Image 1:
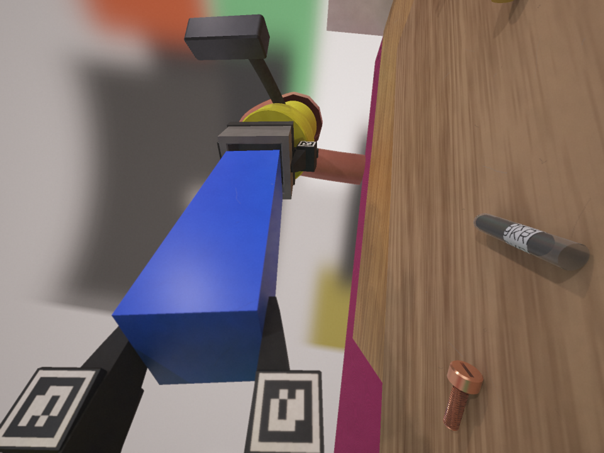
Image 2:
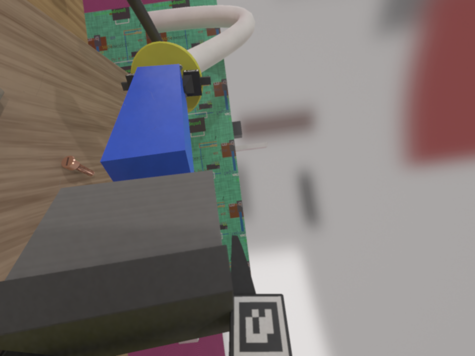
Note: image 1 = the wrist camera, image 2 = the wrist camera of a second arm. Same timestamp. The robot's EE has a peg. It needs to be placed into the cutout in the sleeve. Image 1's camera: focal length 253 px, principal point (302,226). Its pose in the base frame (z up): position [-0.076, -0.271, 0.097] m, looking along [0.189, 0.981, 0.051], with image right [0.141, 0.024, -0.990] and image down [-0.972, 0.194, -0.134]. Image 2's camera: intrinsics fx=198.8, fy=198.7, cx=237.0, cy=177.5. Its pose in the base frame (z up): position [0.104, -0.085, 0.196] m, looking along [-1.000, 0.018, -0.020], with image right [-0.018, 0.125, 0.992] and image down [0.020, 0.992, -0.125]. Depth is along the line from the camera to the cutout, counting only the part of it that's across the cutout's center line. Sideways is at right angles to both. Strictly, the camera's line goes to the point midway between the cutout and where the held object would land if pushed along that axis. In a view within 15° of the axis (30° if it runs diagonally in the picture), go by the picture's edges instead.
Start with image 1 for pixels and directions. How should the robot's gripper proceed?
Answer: Swing the peg's back end 3° left, pivoting on its leading end. Move the peg 5 mm away from the camera. Then guide it straight in.
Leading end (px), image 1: (256,175)
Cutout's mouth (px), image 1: (257,170)
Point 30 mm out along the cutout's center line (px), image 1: (250,184)
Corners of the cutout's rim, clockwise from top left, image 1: (227,144), (280,144), (283,193), (235,193)
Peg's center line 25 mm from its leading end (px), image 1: (251,189)
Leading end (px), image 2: (156,183)
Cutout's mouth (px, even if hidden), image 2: (160,219)
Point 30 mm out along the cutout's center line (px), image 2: (165,176)
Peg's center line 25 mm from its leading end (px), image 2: (158,155)
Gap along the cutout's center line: 21 mm
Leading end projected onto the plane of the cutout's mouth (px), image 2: (150,215)
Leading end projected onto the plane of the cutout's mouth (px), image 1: (260,165)
